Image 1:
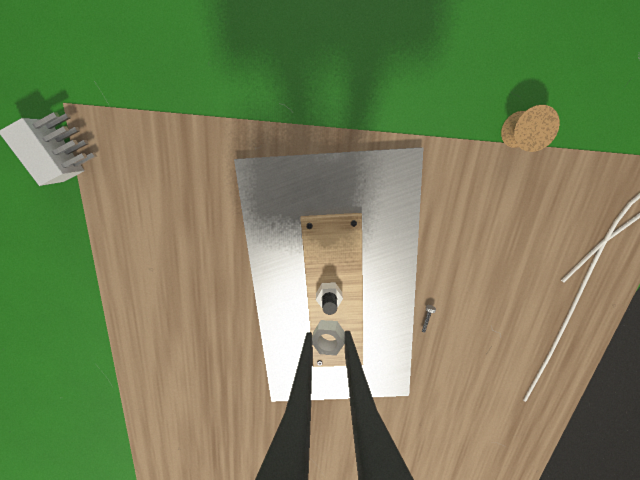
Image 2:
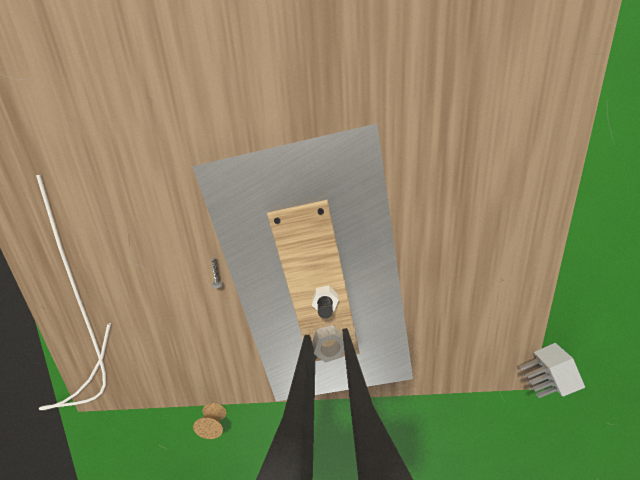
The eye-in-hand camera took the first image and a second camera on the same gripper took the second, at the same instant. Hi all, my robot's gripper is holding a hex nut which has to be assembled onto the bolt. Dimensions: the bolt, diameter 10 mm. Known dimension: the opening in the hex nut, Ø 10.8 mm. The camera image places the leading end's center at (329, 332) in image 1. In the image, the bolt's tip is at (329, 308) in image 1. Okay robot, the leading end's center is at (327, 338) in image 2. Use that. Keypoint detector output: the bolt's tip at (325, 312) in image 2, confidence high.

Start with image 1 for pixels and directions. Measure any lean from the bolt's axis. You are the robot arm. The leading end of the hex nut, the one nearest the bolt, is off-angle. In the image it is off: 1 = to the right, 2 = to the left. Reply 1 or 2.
1
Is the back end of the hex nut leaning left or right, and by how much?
Left, 10°
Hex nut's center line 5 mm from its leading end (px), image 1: (328, 338)
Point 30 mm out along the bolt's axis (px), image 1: (331, 340)
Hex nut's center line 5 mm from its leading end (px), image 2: (329, 344)
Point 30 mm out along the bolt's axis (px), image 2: (325, 344)
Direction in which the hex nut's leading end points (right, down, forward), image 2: [-0.17, -0.30, 0.94]
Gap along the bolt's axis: 25 mm
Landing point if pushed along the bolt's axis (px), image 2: (326, 313)
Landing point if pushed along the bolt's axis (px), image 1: (328, 307)
